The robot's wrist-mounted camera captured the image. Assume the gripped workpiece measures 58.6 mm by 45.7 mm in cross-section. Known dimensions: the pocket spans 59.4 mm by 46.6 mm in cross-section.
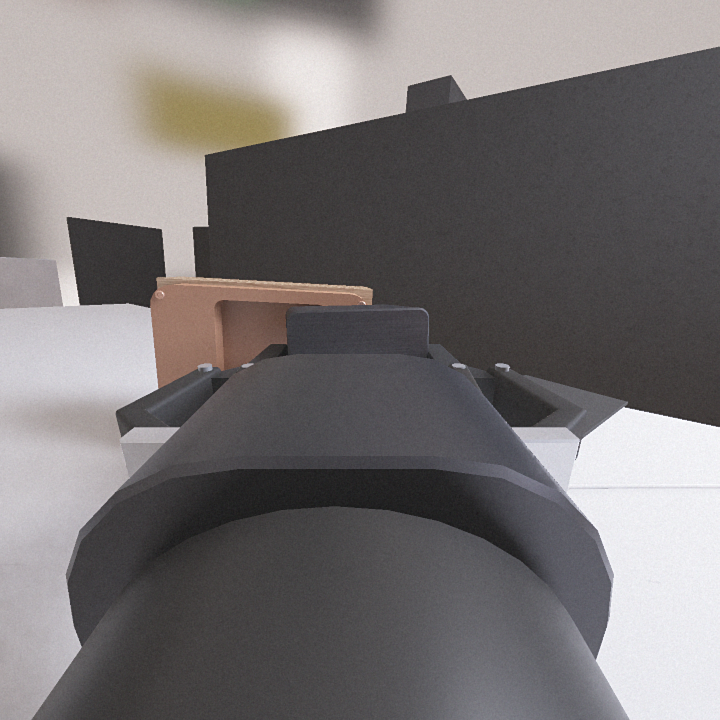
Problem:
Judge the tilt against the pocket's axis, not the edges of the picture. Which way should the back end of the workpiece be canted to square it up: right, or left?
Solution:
It should be canted left.
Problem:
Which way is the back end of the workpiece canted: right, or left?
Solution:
It's canted right.
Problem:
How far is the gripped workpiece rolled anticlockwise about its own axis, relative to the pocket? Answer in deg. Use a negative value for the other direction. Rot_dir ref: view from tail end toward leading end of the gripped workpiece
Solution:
4
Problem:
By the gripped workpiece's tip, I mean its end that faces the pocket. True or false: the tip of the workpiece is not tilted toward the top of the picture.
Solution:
True
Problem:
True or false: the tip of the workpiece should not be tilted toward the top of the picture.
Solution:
False
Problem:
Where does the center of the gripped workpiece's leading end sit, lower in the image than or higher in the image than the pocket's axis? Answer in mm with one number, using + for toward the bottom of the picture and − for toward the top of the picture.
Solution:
1.1
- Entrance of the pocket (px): (271, 345)
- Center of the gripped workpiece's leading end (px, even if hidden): (342, 347)
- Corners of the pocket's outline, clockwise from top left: (213, 299), (327, 305), (324, 386), (217, 383)
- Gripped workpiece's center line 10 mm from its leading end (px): (345, 350)
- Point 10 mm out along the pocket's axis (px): (268, 349)
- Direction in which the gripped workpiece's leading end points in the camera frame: [-0.22, -0.19, 0.96]
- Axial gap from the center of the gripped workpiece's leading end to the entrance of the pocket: 5.9 mm
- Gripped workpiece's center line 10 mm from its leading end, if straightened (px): (343, 352)
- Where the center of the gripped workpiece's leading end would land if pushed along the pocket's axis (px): (341, 345)
